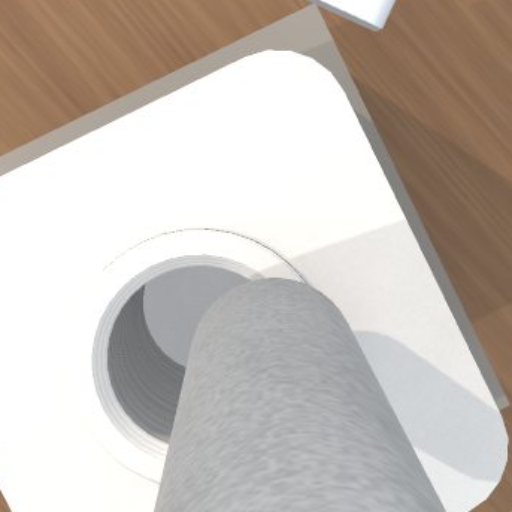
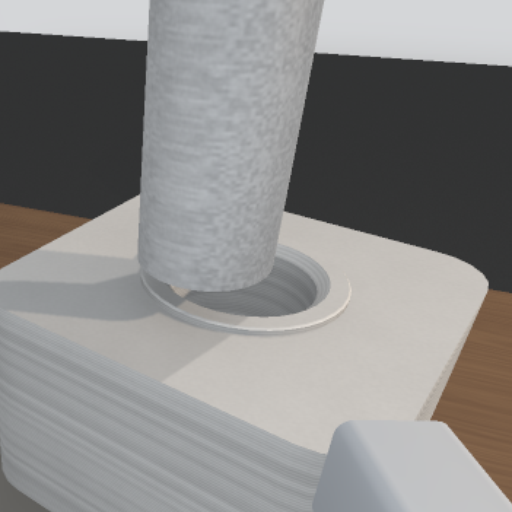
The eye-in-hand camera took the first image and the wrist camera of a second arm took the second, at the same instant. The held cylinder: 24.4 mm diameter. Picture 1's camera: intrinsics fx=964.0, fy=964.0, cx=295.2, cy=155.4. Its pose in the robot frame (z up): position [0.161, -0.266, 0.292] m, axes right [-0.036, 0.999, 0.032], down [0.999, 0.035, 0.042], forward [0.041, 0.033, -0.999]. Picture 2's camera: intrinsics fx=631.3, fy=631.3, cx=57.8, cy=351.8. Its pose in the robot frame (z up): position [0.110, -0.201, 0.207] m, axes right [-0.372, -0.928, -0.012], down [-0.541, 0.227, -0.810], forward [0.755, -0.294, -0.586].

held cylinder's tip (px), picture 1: (273,360)
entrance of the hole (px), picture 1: (199,361)
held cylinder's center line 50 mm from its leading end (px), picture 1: (290,492)
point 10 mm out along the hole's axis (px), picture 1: (194,379)
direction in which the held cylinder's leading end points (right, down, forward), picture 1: [-0.06, -0.04, 1.00]
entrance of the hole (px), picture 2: (242,272)
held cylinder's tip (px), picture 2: (204,257)
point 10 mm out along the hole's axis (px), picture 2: (251,225)
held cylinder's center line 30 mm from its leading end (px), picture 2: (224,85)
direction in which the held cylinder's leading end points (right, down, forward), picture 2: [0.03, 0.80, 0.60]
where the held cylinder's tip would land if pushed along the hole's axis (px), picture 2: (199,288)
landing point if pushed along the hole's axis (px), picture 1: (273,349)
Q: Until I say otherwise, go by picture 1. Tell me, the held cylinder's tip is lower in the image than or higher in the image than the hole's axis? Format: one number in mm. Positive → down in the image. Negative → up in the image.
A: -1.7
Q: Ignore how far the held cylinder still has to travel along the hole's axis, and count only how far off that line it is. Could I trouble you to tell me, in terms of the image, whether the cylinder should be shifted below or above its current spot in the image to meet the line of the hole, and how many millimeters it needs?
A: Below, 1.7 mm
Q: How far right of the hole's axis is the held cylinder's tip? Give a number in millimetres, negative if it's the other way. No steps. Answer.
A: 11.3
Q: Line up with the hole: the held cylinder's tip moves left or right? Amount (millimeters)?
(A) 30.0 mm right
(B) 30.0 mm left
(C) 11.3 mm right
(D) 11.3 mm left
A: D
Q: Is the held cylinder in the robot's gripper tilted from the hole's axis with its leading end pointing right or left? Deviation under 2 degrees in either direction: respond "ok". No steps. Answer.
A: ok
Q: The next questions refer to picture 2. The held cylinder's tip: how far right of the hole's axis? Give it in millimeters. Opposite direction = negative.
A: -7.5
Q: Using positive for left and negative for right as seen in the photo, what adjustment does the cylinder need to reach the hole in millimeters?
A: -7.5 mm
